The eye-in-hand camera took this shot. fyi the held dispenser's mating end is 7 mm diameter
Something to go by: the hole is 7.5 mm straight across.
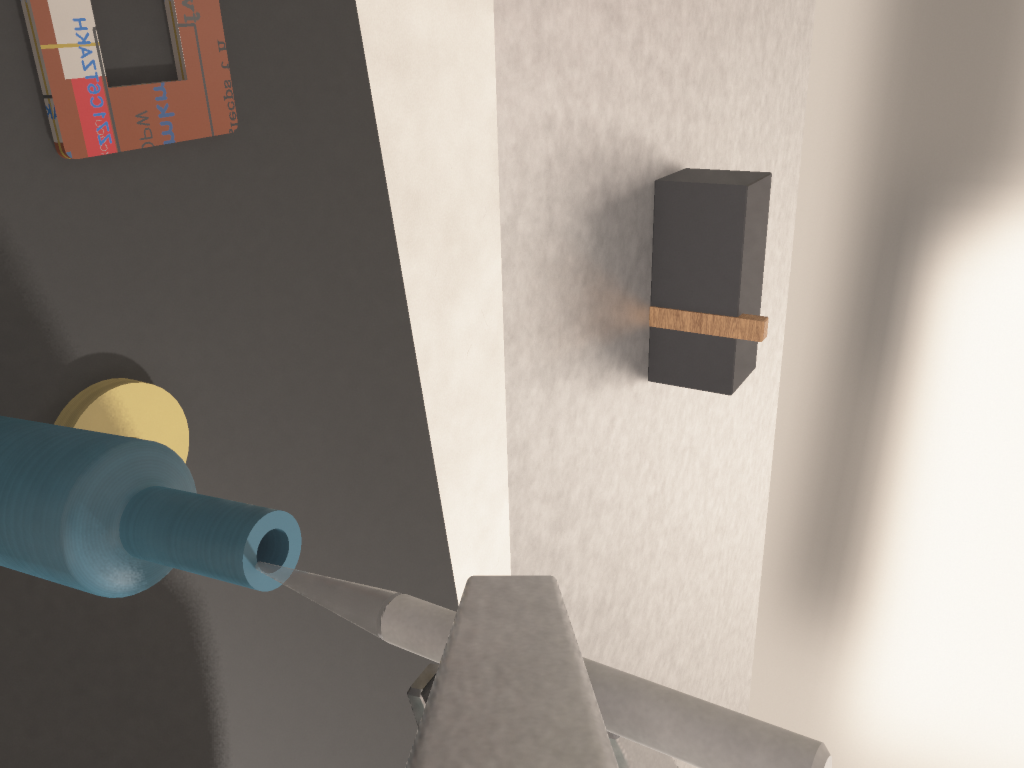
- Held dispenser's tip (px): (258, 565)
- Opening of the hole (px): (273, 550)
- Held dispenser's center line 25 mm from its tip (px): (371, 608)
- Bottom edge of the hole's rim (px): (266, 573)
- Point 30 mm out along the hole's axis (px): (421, 585)
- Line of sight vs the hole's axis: 48°
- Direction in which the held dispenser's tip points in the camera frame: [-0.82, -0.14, 0.55]
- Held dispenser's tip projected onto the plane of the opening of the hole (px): (257, 565)
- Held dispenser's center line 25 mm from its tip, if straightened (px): (381, 596)
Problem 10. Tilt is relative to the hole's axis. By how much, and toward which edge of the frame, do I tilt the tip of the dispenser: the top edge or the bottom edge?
5° toward the bottom edge
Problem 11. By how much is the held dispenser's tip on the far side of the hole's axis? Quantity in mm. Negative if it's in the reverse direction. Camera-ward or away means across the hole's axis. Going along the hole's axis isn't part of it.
-2.5
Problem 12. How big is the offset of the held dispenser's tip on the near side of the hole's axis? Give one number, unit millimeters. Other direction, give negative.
2.5
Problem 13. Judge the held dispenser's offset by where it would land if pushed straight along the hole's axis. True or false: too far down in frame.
True
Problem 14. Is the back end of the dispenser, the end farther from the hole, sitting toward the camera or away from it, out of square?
Toward the camera
